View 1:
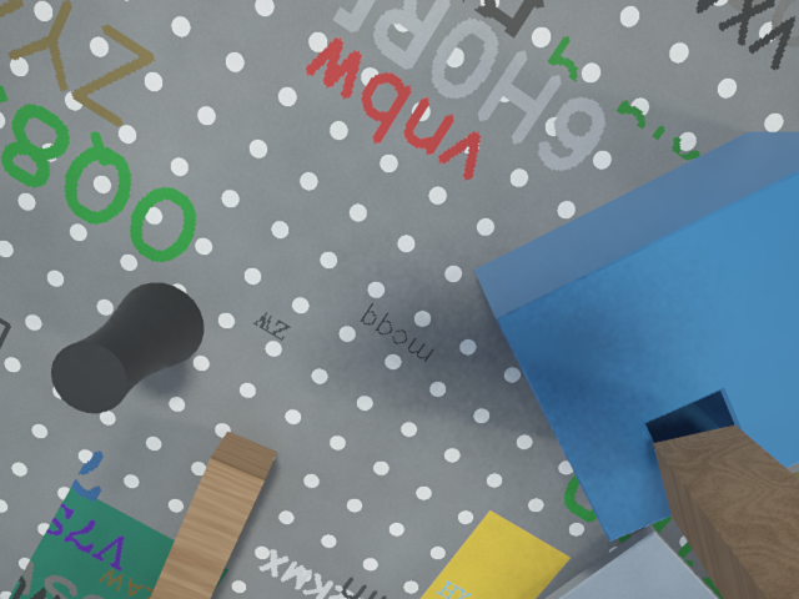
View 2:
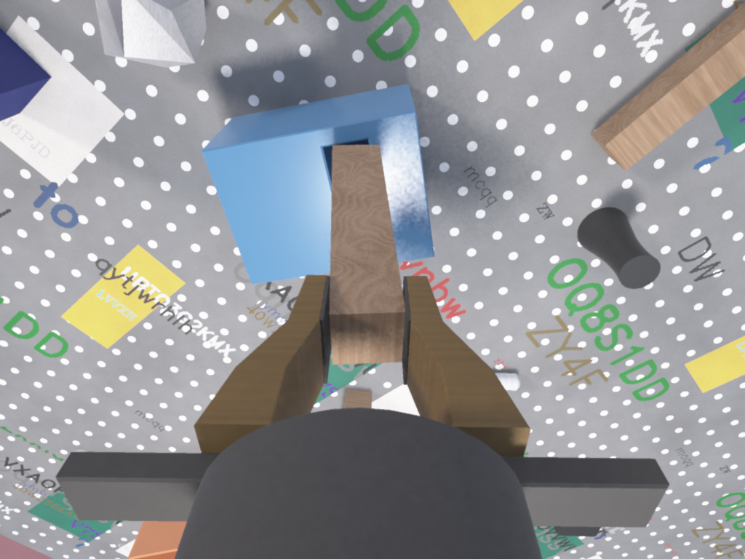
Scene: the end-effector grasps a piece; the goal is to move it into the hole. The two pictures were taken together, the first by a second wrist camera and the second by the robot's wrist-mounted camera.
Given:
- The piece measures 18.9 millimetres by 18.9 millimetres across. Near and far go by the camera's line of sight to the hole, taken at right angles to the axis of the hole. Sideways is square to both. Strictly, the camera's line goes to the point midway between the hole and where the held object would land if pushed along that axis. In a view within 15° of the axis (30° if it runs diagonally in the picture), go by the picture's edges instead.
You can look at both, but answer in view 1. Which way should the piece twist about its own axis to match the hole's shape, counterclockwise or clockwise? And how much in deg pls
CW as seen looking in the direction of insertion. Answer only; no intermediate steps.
Counterclockwise, 10.7°

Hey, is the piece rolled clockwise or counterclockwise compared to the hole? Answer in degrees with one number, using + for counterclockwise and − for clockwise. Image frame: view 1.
-10.7

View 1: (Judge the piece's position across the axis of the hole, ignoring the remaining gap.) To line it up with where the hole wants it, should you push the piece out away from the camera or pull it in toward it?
Pull in

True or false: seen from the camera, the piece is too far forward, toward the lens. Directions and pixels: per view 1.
False

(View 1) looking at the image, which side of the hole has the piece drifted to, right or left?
left

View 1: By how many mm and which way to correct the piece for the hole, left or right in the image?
4 mm right

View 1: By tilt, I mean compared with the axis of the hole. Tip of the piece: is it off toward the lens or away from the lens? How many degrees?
Away from the lens, 8.2°

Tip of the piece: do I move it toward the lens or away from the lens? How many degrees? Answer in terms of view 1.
Toward the lens, 8.2°

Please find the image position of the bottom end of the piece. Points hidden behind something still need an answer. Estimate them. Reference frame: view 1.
[702, 471]

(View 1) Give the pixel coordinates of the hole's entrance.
[698, 440]

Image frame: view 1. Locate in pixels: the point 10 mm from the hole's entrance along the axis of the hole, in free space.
[717, 461]

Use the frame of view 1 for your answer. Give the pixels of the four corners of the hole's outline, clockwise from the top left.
[646, 425], [722, 391], [749, 455], [675, 487]

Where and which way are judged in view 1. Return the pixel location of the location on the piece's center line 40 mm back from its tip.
[786, 570]

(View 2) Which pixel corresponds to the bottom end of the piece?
[356, 166]

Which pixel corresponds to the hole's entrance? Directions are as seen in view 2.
[349, 165]

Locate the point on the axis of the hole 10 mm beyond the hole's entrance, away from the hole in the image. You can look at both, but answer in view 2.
[348, 174]

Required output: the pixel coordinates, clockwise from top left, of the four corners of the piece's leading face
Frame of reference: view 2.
[332, 145], [379, 144], [378, 186], [334, 187]

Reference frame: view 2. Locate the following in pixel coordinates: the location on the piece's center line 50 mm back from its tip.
[360, 236]

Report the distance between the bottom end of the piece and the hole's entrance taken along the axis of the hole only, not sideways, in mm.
9 mm

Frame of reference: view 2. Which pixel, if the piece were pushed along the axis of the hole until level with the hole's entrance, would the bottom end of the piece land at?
[357, 159]

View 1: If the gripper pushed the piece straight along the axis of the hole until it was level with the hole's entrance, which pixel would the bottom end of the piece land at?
[687, 453]
